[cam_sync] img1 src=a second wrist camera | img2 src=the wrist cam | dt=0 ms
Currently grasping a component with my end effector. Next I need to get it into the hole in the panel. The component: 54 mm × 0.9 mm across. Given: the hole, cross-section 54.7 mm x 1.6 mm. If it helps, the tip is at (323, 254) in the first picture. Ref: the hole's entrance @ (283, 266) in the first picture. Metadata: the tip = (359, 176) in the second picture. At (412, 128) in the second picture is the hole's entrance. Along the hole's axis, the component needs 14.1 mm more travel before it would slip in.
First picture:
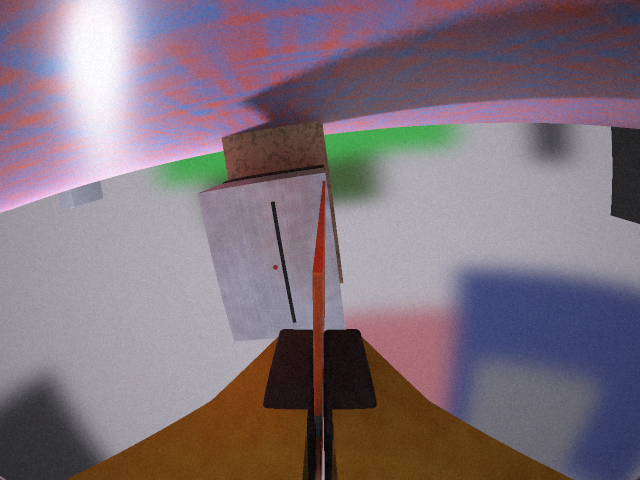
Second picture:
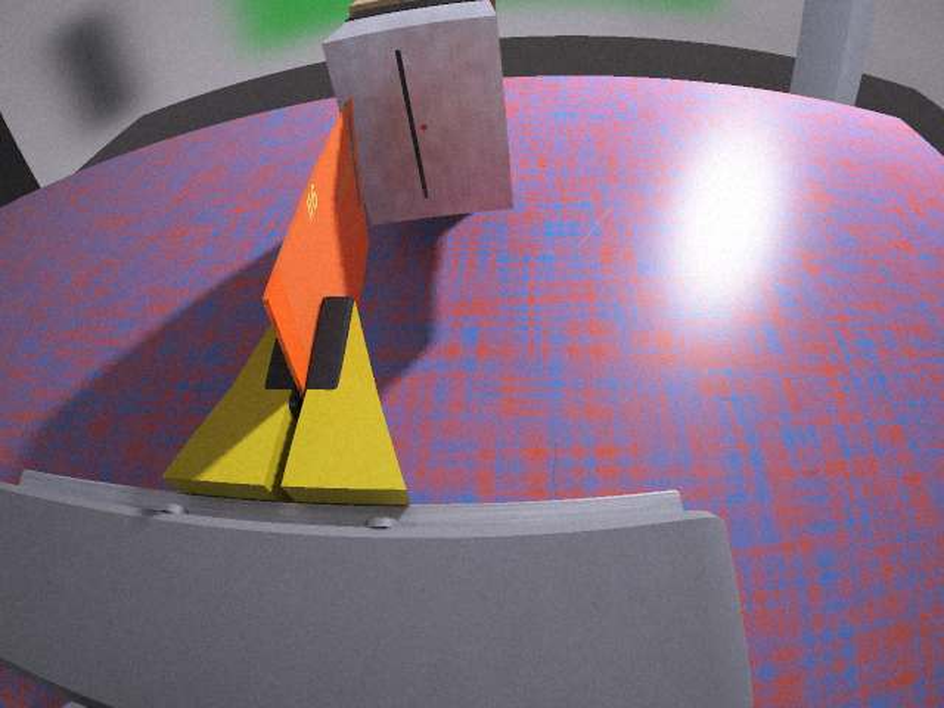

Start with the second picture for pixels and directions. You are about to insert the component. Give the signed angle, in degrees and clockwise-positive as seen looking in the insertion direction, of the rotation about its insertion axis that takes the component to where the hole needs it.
-8°
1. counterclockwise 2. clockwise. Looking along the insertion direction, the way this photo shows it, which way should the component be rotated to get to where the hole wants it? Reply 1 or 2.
1
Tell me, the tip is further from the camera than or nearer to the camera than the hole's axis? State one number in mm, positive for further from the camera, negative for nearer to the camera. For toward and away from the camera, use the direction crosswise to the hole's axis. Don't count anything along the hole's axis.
14.2
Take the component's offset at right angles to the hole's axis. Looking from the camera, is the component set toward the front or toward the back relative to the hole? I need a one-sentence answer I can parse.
It is set toward the back.
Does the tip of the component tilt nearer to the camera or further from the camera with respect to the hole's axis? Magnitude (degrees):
1° further
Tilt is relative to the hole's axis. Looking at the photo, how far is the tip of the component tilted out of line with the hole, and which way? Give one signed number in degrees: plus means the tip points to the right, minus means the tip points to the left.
-2°
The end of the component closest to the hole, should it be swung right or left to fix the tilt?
It should be swung right.
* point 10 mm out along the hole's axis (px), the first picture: (281, 275)
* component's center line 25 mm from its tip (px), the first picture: (323, 281)
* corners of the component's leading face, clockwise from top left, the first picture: (322, 184), (325, 184), (324, 316), (322, 316)
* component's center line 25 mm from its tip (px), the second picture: (347, 219)
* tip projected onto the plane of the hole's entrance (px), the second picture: (365, 156)
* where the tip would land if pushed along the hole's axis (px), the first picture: (323, 243)
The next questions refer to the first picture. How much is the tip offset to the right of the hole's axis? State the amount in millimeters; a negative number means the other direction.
14.9
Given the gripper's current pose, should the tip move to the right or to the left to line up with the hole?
left
